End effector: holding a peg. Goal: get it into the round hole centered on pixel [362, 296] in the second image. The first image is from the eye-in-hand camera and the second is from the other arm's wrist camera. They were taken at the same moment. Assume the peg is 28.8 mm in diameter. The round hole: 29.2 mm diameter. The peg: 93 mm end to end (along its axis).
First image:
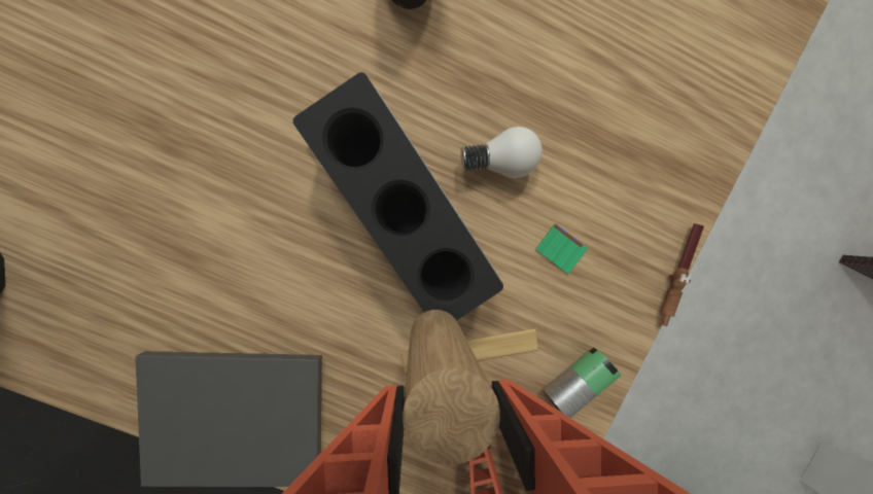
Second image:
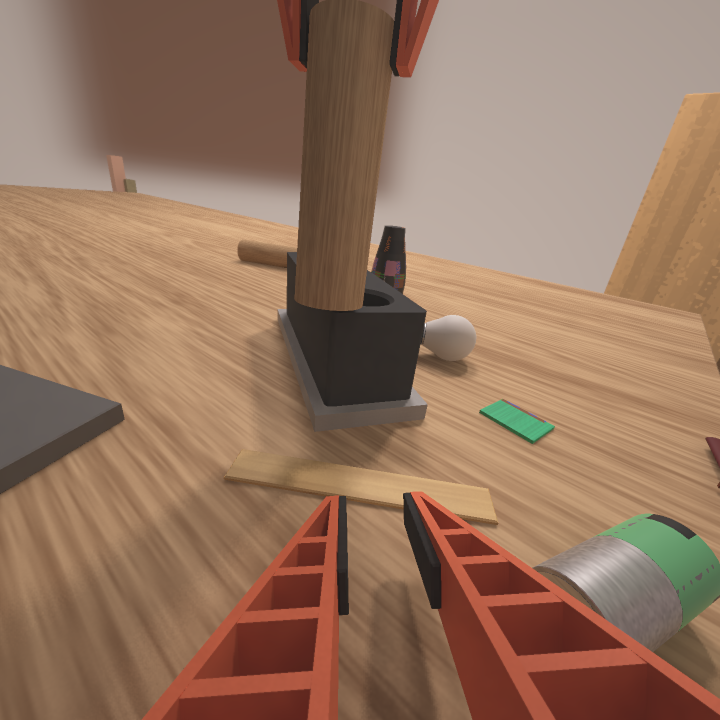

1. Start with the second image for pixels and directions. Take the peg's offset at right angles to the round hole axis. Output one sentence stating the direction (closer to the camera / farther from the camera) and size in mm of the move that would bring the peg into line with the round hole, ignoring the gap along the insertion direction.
Move it 29.8 mm farther from the camera.
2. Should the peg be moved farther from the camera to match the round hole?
Yes
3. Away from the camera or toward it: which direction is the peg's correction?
Away from the camera.
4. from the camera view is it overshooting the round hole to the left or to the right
to the left
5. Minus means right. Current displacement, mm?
15.1 mm
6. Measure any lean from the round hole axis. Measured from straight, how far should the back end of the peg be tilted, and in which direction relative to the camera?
4°, toward the camera
